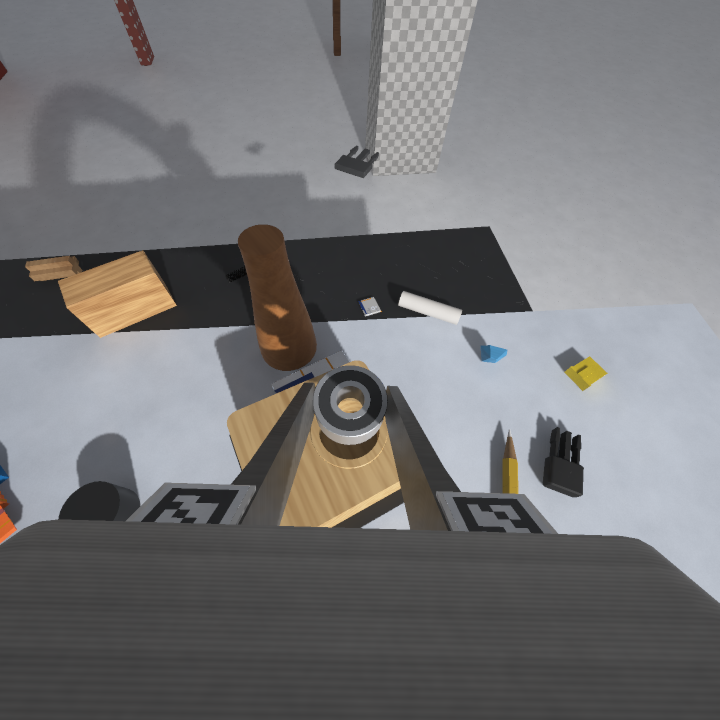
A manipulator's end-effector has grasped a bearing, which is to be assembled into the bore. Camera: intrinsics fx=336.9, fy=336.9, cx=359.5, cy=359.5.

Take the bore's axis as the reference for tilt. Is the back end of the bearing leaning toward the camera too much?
Yes
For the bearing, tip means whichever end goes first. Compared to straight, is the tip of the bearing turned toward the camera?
No
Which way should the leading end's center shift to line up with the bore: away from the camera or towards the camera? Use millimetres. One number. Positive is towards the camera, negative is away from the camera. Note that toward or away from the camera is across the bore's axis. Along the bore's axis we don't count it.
0.0
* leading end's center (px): (350, 410)
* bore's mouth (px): (349, 428)
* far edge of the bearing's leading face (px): (351, 378)
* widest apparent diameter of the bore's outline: 61 px
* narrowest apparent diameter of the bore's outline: 58 px
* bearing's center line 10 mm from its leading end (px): (350, 403)
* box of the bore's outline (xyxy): [318, 400, 379, 459]
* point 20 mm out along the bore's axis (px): (349, 415)
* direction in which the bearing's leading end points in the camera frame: [-0.04, 0.43, 0.90]
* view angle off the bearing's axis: 16.8 deg
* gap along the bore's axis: 27.4 mm
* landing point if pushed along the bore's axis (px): (349, 428)
